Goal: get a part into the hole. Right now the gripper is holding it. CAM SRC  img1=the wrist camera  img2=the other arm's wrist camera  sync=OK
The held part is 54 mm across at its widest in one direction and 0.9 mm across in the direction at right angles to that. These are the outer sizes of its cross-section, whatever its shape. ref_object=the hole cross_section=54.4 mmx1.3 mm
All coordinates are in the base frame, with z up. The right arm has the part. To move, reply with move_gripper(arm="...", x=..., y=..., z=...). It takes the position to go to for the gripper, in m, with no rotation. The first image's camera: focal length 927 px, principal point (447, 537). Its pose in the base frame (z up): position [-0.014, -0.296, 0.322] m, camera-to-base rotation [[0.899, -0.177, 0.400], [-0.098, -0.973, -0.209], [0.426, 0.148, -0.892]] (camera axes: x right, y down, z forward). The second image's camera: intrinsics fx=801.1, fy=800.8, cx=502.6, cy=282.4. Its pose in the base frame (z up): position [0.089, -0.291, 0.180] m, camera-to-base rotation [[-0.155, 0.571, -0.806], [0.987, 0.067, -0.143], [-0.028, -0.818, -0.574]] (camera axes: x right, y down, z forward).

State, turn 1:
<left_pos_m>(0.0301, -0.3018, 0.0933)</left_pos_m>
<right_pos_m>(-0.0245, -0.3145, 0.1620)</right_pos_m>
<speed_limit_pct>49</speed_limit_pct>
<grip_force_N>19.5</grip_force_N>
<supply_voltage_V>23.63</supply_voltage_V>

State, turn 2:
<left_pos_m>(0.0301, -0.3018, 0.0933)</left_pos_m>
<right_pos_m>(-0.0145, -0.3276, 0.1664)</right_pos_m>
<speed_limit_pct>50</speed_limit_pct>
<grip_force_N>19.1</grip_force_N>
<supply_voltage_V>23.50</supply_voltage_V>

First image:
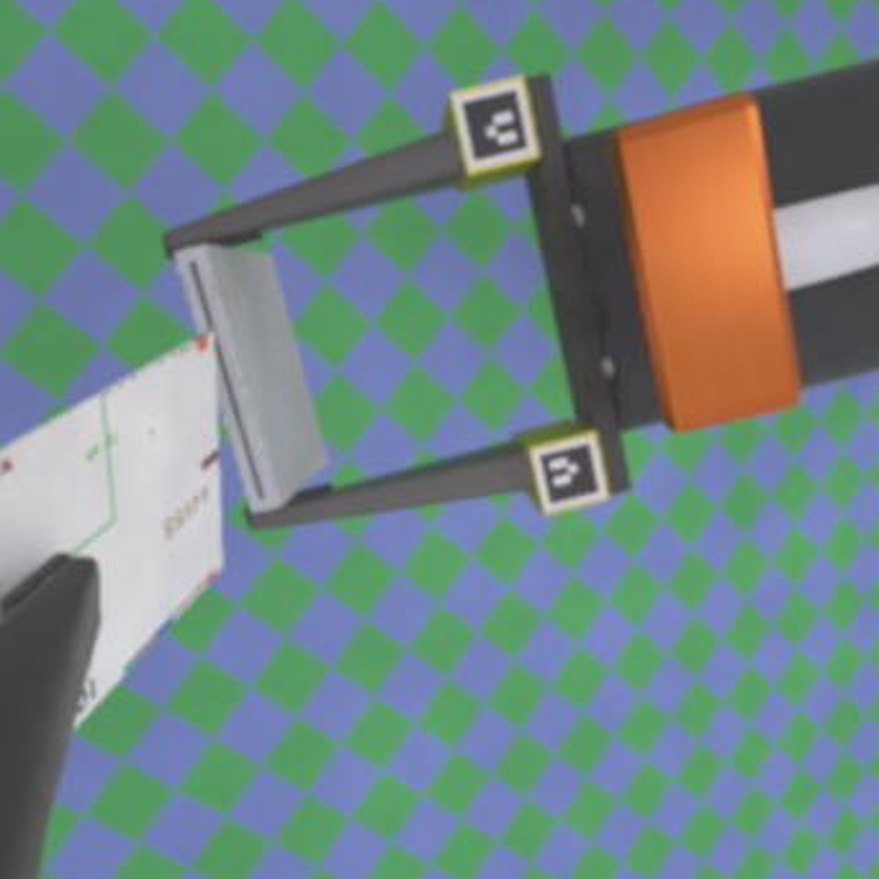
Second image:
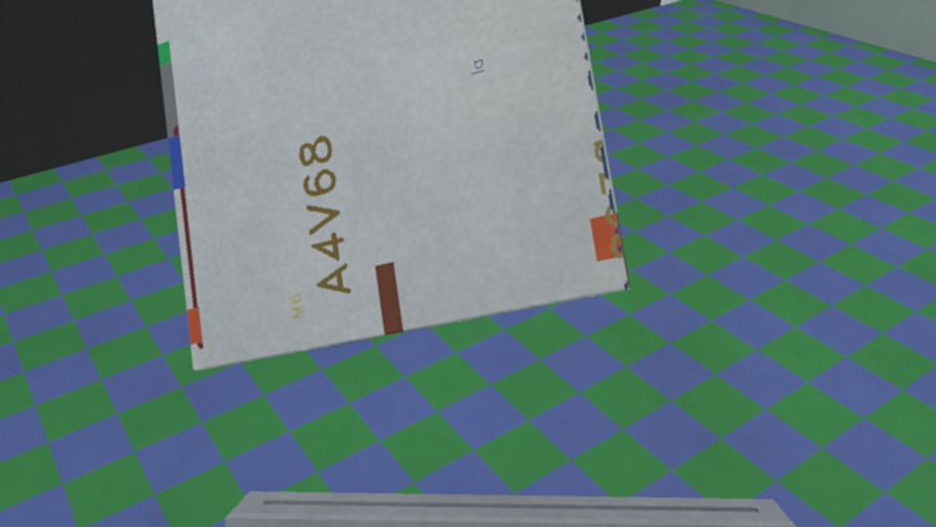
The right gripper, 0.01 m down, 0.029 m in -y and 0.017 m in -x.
move_gripper(arm="right", x=-0.0315, y=-0.3566, z=0.1564)
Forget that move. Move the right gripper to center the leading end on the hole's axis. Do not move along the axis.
move_gripper(arm="right", x=-0.0157, y=-0.3143, z=0.1664)
